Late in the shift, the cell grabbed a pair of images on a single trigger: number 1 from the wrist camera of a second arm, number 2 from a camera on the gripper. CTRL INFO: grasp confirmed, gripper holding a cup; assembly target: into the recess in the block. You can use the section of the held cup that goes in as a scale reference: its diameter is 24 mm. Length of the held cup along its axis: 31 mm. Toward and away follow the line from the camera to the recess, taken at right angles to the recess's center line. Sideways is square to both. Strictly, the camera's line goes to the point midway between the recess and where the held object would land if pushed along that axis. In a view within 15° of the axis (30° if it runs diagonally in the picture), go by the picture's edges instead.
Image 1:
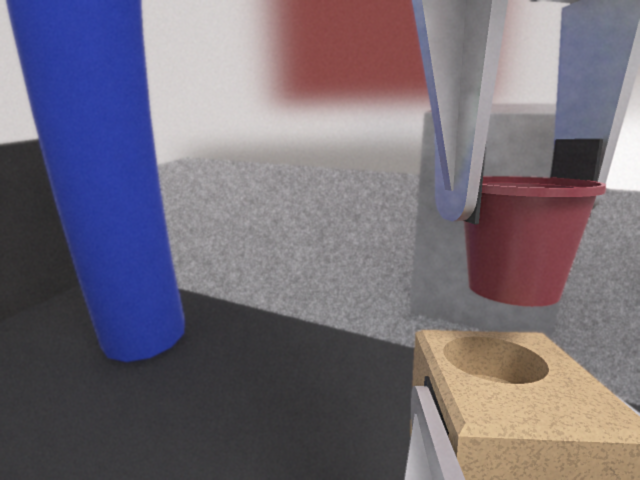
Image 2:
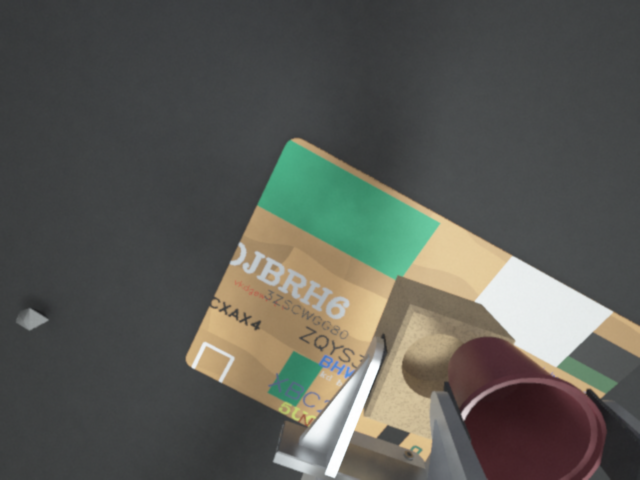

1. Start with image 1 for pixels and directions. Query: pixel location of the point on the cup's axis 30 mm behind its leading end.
(524, 186)
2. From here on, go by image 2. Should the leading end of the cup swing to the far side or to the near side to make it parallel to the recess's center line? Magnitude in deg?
Far side, 2 degrees
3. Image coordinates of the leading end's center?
(485, 370)
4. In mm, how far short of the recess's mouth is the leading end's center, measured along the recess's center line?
15 mm
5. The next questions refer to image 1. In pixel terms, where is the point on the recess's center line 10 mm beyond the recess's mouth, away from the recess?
(496, 322)
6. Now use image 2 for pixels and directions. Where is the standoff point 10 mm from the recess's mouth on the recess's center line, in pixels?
(444, 382)
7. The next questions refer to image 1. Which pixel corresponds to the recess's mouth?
(493, 357)
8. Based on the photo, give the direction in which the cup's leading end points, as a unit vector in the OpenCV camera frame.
[0.00, 0.97, 0.24]
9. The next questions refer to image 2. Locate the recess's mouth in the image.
(437, 367)
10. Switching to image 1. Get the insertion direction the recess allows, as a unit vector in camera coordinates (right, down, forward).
[0.00, 0.98, 0.19]
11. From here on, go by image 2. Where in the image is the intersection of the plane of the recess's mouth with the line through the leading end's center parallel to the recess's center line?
(471, 347)
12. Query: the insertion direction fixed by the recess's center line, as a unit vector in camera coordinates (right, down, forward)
[0.07, -0.20, 0.98]
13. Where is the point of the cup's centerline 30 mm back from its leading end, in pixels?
(525, 438)
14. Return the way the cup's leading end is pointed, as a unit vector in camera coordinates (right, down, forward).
[0.09, -0.24, 0.97]
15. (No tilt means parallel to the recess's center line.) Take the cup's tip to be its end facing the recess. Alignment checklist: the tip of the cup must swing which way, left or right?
left
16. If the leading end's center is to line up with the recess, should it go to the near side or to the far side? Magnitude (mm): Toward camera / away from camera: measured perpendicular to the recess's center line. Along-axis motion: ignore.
Far side, 1 mm
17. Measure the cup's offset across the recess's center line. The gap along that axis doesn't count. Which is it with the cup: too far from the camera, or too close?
Too close to the camera, 1 mm.
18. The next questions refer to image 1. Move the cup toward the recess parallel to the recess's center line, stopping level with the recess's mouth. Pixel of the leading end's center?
(507, 339)
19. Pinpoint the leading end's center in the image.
(512, 290)
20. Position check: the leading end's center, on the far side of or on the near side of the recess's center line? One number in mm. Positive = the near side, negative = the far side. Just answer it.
-14
